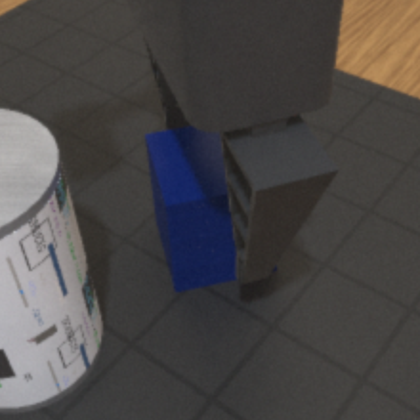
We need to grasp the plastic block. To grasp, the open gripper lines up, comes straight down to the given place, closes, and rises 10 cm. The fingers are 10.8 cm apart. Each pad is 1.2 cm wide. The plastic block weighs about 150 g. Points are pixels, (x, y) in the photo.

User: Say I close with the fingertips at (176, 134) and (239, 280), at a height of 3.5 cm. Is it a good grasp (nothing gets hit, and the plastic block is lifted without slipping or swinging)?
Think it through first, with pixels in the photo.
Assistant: Way in: clear.
The fingers overlap it by 2.6 cm from their tips.
Width at the pads: 5.2 cm
Once gripped, the pads press on it head-on.
Weight: about 150 g
Center of mass: (212, 204), 0.4 cm horizontally from the middle of where it's gripped
The pads can hold that.
Answer: Yes.
